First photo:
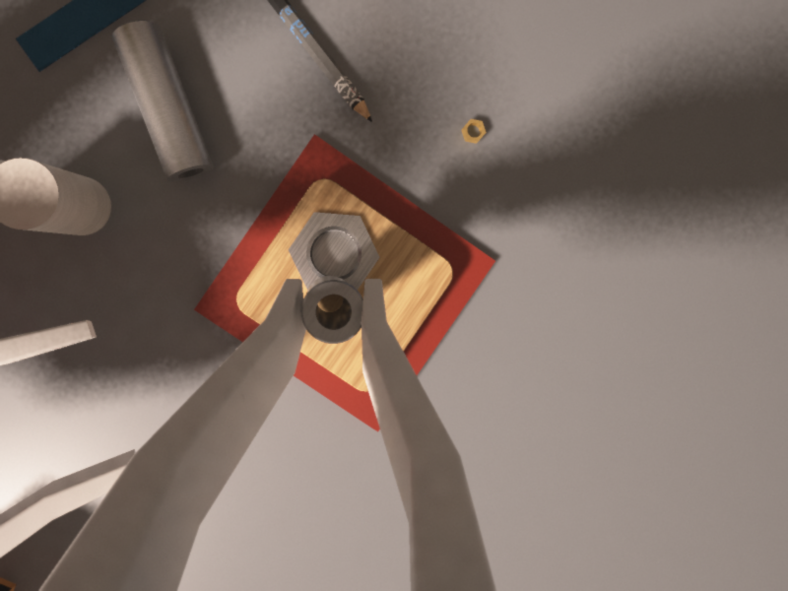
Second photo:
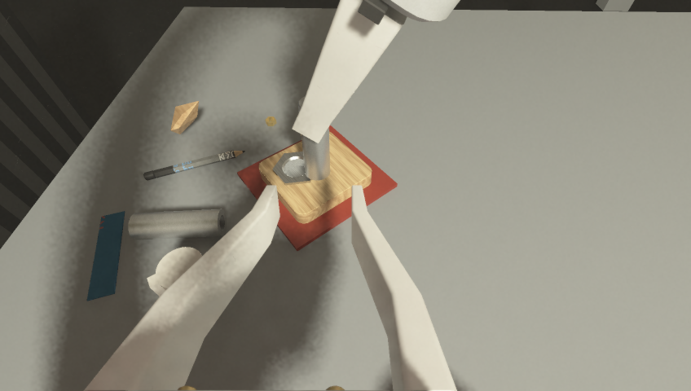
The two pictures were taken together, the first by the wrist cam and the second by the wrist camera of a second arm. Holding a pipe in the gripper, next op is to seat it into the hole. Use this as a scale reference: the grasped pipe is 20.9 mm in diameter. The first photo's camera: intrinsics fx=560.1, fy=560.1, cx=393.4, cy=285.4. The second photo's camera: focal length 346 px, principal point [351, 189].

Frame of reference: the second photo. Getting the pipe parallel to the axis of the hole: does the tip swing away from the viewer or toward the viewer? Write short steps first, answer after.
If it were straight, the pipe would be seen about 43° from end-on
It's seen about 47° from end-on
Its tail end leans 47 - 43 = 4° away from the viewer, so its tip points toward the viewer
=> away
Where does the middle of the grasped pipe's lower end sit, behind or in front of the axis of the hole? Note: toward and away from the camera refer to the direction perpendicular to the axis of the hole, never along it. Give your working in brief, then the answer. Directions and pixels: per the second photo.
Tip at [317, 171], hole at [296, 166]
Gap along the axis ≈ 2.1 mm
Pushed straight in, it lands at [317, 173]
Its miss has a component of 9.5 px toward the viewer
Scale that way ≈ 0.87 px/mm
Offset = 9.5 / 0.87 = 10.9 mm
=> in front
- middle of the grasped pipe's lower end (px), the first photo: [329, 299]
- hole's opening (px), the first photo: [334, 253]
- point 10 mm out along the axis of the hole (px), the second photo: [295, 158]
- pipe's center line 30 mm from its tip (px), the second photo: [315, 143]
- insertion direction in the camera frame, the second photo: [0.00, 0.63, 0.77]
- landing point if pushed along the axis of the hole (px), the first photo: [330, 298]
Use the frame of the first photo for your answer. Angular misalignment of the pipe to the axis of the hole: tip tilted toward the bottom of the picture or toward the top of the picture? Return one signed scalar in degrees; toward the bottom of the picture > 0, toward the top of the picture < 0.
0
